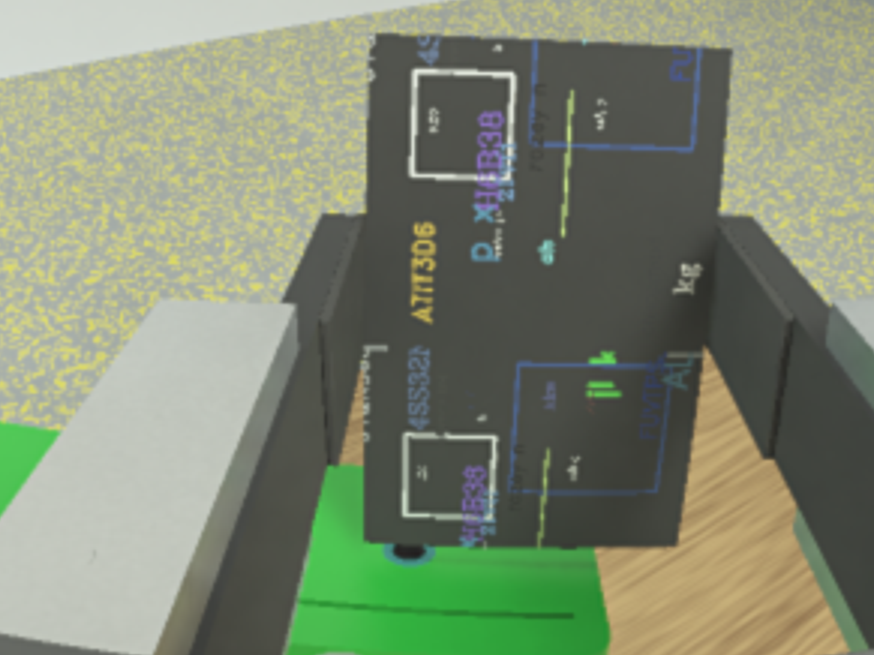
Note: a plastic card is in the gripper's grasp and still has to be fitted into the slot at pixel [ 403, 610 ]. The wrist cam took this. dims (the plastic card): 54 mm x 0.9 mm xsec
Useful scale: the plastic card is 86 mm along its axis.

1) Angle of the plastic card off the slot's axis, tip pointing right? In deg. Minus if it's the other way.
1
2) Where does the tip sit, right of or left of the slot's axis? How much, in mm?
right, 18.8 mm
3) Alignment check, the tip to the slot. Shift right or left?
left
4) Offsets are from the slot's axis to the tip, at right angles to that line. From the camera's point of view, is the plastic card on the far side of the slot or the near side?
The far side
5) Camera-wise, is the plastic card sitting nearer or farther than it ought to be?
farther
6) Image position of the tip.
x=522, y=547
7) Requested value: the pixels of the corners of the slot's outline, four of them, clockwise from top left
x=240, y=592, x=568, y=613, x=569, y=618, x=238, y=597
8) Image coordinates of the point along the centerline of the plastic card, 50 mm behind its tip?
x=541, y=275
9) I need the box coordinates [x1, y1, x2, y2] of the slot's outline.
[238, 592, 569, 618]
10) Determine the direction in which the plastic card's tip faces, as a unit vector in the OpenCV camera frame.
[-0.04, 0.99, 0.14]
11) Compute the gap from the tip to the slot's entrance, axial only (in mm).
3.0 mm
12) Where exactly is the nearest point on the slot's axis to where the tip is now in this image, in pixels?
x=403, y=595
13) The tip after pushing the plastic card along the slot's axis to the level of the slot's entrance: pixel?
x=520, y=561
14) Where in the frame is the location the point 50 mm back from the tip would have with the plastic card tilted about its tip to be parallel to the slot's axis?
x=546, y=278
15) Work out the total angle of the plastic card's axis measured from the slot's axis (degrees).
2 degrees
